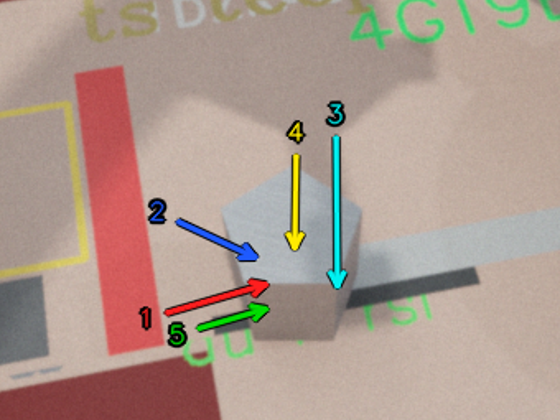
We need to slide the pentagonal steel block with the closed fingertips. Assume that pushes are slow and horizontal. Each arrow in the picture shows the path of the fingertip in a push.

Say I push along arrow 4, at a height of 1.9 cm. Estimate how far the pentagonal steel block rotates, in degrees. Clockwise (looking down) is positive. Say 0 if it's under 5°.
0
